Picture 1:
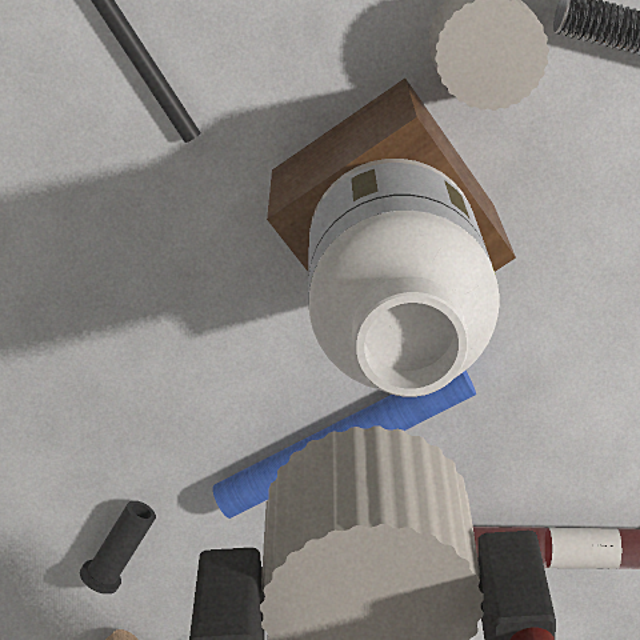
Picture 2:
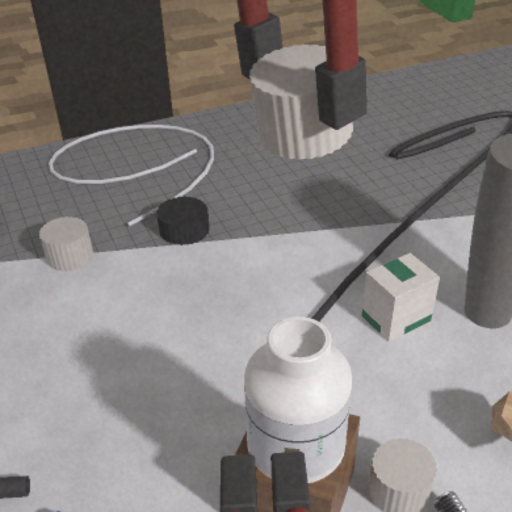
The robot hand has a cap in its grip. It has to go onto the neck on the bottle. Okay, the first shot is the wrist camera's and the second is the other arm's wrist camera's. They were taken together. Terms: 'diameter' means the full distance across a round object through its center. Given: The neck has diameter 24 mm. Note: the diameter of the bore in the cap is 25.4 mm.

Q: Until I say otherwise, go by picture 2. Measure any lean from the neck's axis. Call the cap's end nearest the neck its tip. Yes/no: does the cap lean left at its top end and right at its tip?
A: yes
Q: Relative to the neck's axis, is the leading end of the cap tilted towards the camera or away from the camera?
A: away
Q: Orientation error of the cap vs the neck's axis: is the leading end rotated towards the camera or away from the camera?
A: away
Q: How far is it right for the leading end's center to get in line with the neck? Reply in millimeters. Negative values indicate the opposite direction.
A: -0.2
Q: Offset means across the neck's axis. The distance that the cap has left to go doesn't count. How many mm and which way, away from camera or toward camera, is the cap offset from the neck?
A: 15.7 mm away from the camera.
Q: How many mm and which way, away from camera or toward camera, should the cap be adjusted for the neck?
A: 15.7 mm toward the camera.
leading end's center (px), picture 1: [367, 508]
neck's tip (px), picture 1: [411, 346]
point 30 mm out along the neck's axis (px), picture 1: [423, 414]
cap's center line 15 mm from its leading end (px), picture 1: [371, 579]
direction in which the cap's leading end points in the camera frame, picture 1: [-0.07, -0.50, 0.87]
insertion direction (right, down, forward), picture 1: [-0.08, -0.38, 0.92]
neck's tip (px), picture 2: [299, 338]
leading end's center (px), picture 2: [305, 131]
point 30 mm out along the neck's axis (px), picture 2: [300, 277]
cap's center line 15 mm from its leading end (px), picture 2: [301, 88]
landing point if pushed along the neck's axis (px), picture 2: [300, 309]
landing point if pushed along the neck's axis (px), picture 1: [352, 303]
